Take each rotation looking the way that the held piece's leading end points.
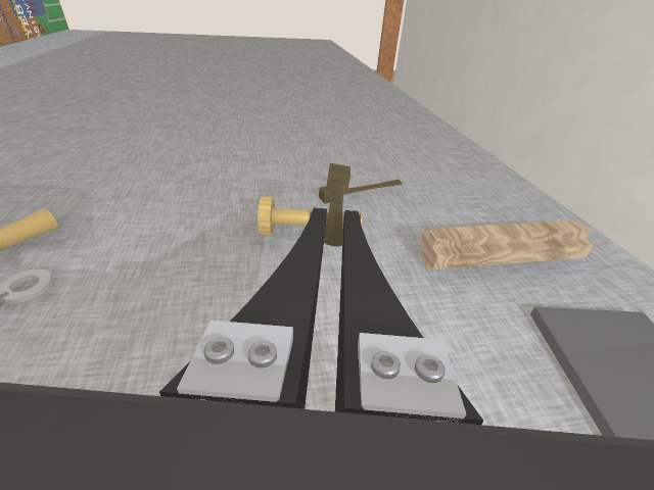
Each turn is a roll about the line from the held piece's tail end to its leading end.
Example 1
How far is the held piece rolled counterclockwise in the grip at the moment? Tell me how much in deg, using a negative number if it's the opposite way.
-5
